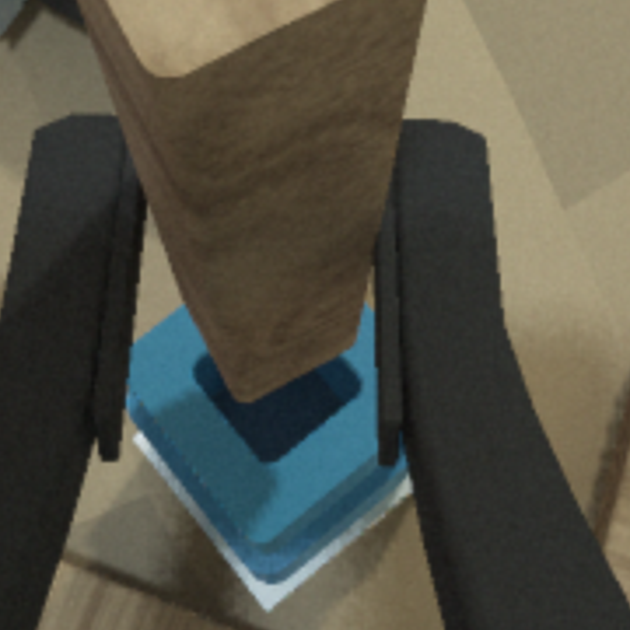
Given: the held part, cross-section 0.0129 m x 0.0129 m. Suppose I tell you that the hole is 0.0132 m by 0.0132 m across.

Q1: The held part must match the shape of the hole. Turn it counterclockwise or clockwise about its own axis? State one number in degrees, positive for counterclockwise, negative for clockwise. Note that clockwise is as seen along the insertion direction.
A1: 11
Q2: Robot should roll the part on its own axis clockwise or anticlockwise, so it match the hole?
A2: anticlockwise
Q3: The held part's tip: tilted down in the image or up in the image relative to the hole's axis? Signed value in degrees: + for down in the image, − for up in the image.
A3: 0
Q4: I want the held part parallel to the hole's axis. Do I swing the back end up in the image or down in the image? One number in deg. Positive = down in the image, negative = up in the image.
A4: 0
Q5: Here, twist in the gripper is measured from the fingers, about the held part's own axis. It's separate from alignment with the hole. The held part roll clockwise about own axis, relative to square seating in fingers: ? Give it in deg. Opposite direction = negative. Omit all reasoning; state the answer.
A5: -29
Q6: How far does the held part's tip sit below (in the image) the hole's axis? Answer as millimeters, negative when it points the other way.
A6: -3
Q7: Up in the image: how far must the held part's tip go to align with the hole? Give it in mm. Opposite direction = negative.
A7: -3
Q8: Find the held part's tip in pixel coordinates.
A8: (268,315)
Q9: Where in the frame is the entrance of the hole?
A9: (276,378)
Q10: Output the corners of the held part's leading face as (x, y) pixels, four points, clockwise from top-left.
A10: (175,287), (296,225), (362,342), (239,408)
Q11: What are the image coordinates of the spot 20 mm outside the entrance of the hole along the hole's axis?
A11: (273,340)
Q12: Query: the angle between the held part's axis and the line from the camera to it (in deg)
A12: 12
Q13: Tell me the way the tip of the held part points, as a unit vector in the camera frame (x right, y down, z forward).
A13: [0.00, 0.29, 0.96]
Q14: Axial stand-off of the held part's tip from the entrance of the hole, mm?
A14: Unclear when looking along the axis: roughly 7 to 23 mm. A side view would settle it.
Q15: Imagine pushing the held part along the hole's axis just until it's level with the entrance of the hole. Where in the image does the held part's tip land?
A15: (271,345)
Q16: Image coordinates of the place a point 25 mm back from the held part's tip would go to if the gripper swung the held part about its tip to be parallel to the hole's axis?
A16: (261,245)
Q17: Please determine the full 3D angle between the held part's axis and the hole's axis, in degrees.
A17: 0
